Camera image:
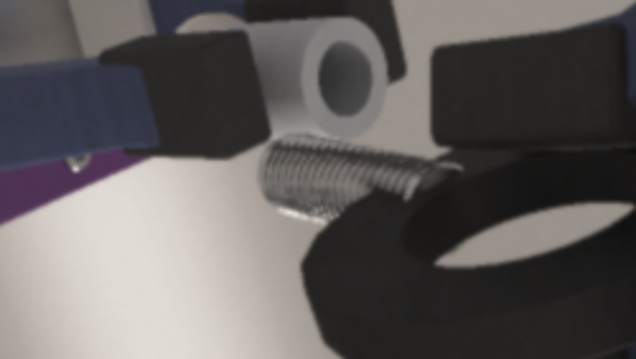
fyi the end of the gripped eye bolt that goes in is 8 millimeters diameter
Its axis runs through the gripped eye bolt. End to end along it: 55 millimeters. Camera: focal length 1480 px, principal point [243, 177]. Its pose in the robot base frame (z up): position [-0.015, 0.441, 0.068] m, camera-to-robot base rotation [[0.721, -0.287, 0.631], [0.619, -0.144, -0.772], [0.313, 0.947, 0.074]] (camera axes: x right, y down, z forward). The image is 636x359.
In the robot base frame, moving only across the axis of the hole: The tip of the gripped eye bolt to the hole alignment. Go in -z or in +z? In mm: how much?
-z, 5 mm
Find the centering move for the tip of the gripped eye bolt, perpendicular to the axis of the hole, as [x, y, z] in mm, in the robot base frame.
[19.1, 0.9, -4.6]
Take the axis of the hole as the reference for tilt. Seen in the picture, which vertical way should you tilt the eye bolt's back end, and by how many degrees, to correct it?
Up, 5.1°
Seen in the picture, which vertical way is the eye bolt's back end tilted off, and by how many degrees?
Down, 5.1°
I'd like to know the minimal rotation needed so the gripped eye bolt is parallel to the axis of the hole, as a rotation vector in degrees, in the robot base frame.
[-1, 3, -15]
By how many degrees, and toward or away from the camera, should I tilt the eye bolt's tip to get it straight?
14.8 degrees, toward the camera.
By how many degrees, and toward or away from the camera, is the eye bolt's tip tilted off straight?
14.8 degrees, away from the camera.
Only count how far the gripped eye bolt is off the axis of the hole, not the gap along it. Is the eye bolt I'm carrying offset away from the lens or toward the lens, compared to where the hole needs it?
It's offset toward the lens.
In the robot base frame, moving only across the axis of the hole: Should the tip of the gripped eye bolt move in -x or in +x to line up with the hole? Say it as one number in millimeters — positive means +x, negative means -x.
19
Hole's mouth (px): [345, 78]
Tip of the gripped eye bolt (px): [292, 172]
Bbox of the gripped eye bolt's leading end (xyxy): [257, 132, 326, 211]
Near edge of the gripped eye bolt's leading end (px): [257, 171]
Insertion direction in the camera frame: [-0.67, -0.03, 0.75]
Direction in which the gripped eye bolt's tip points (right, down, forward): [-0.45, -0.12, 0.88]
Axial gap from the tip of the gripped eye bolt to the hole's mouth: 10 mm
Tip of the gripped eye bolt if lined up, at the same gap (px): [411, 76]
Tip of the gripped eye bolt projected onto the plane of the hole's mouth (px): [227, 169]
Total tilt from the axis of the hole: 15.7°
